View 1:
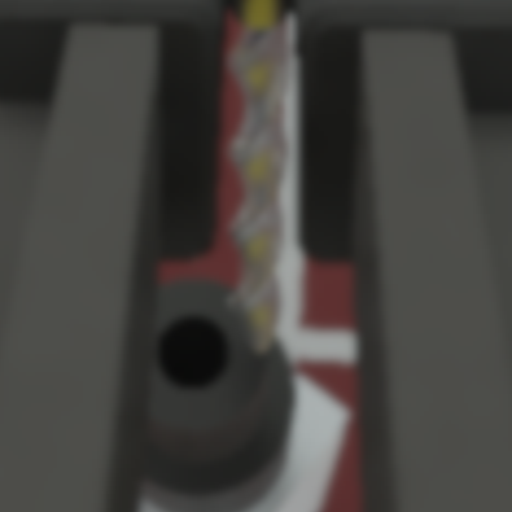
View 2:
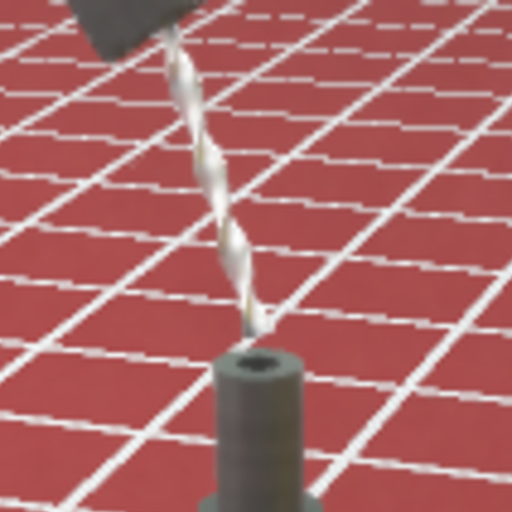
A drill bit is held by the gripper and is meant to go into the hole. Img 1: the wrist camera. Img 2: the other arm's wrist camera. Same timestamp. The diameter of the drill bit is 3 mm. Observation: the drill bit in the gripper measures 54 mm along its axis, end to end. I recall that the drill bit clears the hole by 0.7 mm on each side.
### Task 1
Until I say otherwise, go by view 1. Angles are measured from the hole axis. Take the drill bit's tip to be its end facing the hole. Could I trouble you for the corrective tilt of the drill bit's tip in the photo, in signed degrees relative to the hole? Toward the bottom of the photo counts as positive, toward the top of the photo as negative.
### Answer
-17.2°
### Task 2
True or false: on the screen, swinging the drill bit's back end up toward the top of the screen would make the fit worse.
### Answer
True
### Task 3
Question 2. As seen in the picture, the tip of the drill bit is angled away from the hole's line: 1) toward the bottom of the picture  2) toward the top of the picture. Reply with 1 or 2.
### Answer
1
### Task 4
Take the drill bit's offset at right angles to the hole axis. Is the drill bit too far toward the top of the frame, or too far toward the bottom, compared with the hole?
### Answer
Too far toward the top
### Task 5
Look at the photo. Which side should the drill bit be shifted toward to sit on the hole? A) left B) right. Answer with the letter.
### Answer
A
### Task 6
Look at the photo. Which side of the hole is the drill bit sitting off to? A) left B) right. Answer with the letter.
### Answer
B
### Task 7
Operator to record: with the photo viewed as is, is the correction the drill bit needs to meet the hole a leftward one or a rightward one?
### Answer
Leftward
